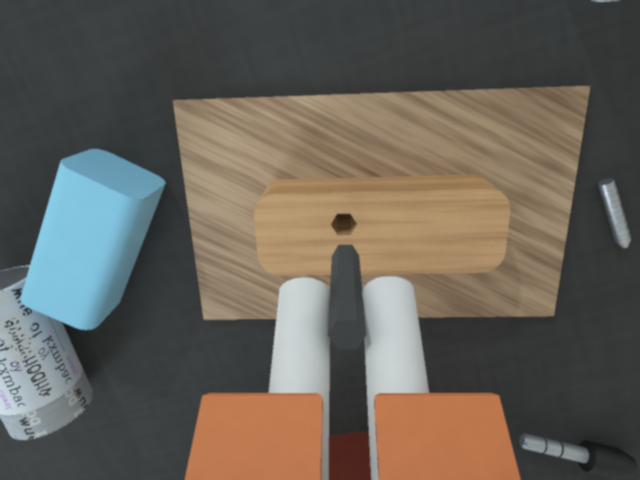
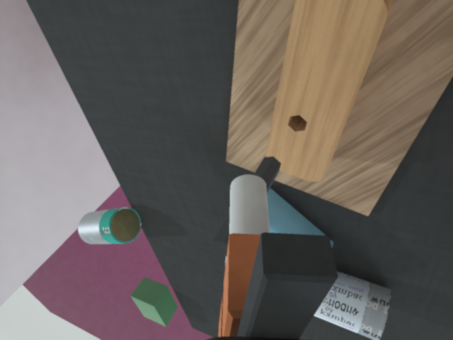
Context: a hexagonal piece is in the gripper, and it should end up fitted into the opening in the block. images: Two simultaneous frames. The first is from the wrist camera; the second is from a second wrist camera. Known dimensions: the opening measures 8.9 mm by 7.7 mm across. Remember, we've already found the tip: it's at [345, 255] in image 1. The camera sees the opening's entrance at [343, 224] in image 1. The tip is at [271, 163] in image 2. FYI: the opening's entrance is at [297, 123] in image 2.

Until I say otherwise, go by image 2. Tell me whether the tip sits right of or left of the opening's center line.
Left
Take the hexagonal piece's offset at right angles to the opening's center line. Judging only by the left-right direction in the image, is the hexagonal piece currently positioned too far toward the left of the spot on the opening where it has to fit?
Yes
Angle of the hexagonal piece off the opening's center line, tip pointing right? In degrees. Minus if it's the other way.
0
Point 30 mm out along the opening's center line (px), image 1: [344, 259]
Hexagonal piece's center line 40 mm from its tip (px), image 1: [347, 333]
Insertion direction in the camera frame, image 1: [0.04, -0.35, 0.93]
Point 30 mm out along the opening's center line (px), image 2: [272, 167]
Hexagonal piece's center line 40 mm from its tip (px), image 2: [223, 247]
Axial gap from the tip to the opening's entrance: 28.9 mm
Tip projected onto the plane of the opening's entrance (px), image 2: [295, 122]
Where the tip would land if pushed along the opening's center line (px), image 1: [344, 222]
